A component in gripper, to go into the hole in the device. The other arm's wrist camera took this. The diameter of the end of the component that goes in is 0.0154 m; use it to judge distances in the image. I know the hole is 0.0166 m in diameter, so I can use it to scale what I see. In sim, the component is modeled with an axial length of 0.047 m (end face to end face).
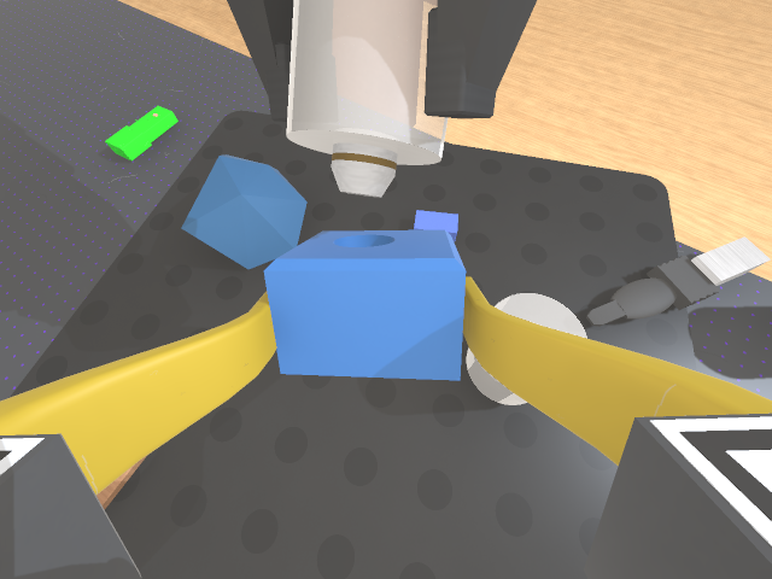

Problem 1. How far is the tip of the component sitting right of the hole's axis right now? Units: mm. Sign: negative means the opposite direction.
0
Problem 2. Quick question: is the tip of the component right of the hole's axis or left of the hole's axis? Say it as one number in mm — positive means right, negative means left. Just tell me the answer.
0
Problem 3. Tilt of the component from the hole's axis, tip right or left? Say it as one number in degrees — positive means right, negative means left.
-10
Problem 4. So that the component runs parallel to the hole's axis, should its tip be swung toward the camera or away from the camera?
Away
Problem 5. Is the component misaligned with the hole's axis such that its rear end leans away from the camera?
Yes
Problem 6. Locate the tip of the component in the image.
[360, 194]
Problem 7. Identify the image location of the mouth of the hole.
[364, 240]
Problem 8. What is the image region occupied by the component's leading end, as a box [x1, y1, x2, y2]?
[340, 191, 381, 197]
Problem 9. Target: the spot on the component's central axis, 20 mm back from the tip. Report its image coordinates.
[370, 105]
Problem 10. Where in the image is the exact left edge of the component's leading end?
[340, 191]
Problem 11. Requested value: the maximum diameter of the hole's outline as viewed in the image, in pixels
62
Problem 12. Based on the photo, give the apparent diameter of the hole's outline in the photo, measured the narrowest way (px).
12
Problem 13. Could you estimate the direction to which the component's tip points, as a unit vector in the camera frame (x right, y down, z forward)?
[-0.13, 0.96, 0.24]
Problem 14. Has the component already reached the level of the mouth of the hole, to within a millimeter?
No
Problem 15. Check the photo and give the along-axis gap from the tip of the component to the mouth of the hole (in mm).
12
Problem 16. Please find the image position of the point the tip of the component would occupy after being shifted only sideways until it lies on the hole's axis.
[361, 193]
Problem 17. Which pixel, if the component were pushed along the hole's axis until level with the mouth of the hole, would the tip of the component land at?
[363, 243]
